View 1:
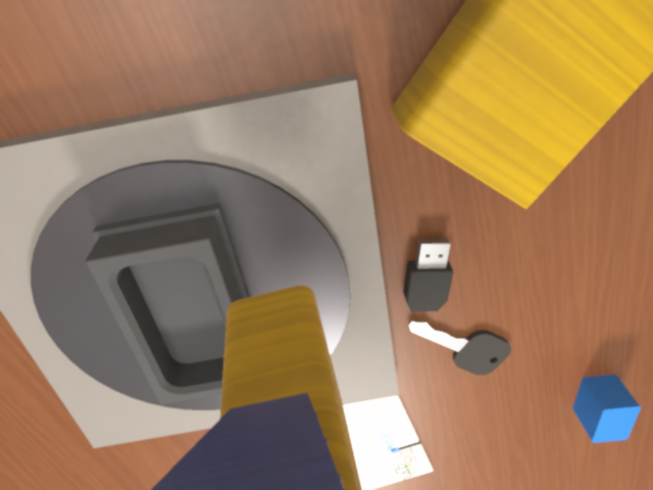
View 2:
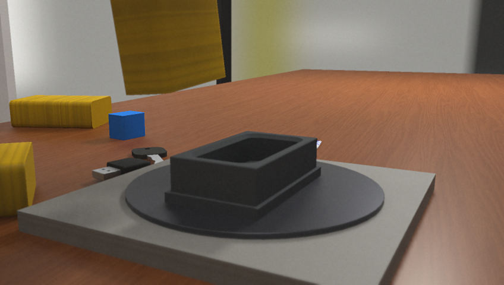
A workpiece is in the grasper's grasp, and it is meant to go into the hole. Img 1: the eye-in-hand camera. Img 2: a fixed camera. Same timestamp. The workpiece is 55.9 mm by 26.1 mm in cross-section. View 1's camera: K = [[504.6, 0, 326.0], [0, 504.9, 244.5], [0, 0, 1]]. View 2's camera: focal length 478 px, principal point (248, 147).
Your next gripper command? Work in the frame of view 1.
Swing the workpiece's rear end 2.7° left and 6.1° away from the camera, pivoting on its leading end. Move the workpiece 37.1 mm left and 14.7 mm away from the camera. Then slide it straight in.
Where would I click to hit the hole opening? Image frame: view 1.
(181, 331)
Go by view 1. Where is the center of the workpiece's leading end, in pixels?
(290, 365)
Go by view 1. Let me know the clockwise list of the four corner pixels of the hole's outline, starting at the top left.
(108, 272), (197, 256), (243, 380), (169, 393)
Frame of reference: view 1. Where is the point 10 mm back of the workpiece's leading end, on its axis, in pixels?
(292, 387)
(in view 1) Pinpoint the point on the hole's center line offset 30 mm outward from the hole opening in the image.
(165, 396)
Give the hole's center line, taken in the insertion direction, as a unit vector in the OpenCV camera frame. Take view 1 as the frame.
[-0.07, -0.53, 0.84]
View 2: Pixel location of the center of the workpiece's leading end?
(179, 85)
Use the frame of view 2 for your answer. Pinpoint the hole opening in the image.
(250, 146)
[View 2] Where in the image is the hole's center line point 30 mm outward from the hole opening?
(251, 82)
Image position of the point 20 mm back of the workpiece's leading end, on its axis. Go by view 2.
(173, 44)
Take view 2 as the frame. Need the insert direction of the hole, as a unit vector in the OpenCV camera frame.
[-0.01, 0.98, 0.21]
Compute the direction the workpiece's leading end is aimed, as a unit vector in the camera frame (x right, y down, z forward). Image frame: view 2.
[0.10, 0.96, 0.25]
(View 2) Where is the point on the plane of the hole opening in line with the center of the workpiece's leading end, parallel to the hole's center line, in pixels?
(180, 138)
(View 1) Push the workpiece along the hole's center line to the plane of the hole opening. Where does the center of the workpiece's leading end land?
(289, 310)
